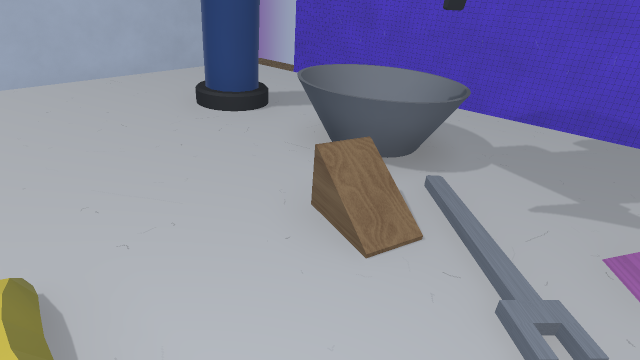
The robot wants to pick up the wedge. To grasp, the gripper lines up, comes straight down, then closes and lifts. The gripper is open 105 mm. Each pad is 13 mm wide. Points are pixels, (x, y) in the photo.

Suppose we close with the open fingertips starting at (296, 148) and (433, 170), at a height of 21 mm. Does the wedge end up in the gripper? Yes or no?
No
